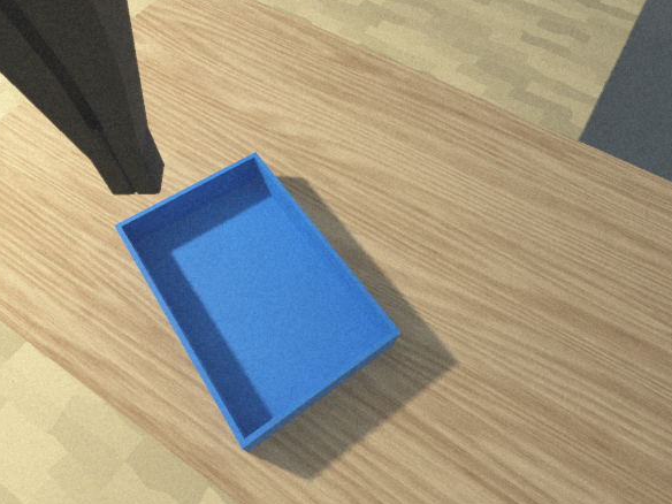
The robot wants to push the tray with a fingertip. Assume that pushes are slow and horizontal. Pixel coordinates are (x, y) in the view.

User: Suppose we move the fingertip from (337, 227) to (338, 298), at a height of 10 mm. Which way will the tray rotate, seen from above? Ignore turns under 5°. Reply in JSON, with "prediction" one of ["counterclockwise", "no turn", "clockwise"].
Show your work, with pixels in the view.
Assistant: In the view, it goes mostly down.
The center of mass is at (253, 288).
The push's line passes right of the center of mass.
Pushing down, right of the center of mass, turns it clockwise.
Answer: {"prediction": "clockwise"}
